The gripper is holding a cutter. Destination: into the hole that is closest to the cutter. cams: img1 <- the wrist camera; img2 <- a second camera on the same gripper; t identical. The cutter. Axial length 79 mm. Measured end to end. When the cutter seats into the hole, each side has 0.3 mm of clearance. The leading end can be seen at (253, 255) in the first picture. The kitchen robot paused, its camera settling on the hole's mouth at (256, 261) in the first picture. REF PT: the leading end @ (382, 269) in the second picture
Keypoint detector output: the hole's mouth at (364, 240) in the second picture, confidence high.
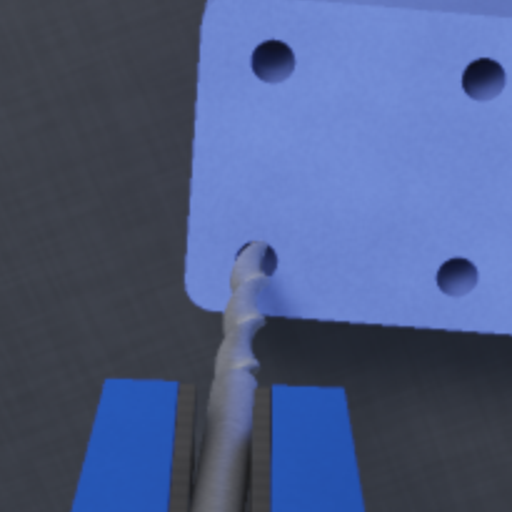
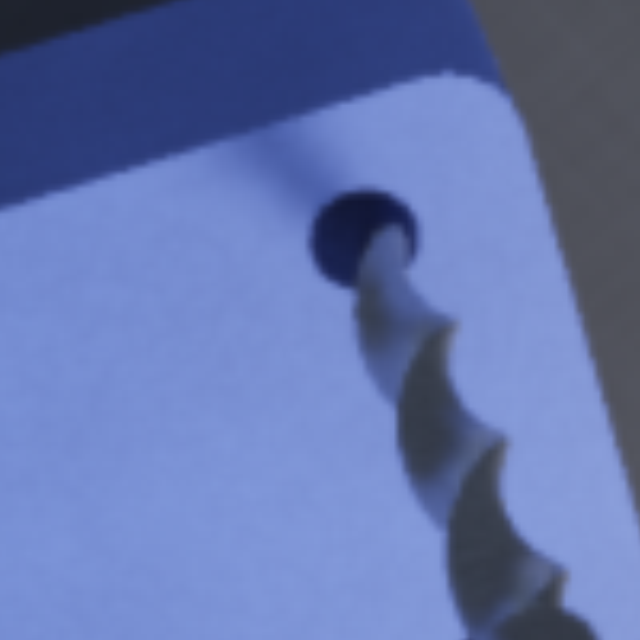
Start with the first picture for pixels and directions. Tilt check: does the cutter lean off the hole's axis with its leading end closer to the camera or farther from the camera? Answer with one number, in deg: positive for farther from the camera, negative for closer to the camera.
-1
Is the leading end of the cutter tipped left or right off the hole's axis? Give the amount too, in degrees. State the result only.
right, 2°
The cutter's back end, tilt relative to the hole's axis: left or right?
left
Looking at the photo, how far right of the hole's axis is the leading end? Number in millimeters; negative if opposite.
-0.4
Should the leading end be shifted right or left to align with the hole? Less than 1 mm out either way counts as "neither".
neither
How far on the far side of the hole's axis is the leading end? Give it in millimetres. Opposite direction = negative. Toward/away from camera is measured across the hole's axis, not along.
-1.4
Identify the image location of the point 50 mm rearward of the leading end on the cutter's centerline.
(231, 413)
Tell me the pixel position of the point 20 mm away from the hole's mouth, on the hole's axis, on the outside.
(254, 314)
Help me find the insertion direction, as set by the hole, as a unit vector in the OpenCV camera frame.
[-0.02, -0.37, 0.93]
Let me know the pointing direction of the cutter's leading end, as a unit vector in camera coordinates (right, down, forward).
[0.02, -0.38, 0.92]
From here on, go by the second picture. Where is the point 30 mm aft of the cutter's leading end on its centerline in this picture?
(482, 518)
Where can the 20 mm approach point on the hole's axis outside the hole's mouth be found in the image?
(415, 404)
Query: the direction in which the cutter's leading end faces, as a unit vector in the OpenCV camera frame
[-0.12, -0.39, 0.91]
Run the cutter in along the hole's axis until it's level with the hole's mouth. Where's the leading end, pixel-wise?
(378, 258)
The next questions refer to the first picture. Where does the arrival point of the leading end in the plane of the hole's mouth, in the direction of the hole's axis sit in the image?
(254, 252)
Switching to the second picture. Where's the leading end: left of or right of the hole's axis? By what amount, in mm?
right, 0.5 mm
